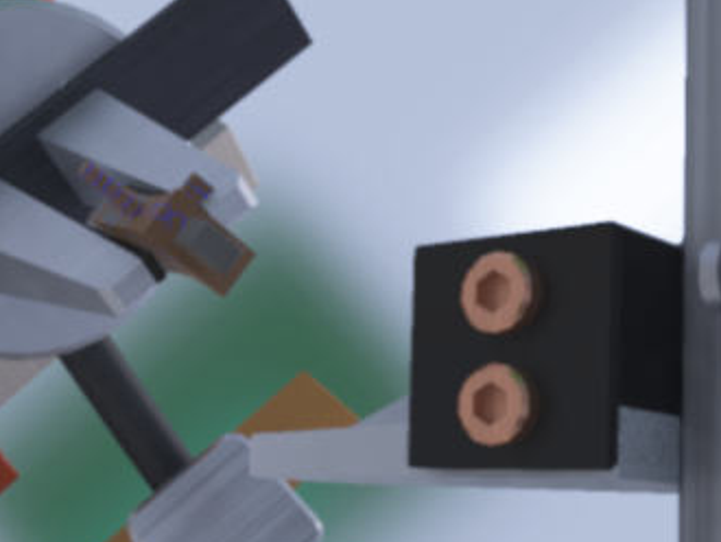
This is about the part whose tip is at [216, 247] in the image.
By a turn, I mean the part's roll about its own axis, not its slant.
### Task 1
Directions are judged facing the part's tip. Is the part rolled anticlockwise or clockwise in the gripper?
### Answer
Anticlockwise
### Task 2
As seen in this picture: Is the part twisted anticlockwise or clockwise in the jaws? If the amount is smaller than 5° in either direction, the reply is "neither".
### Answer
Anticlockwise
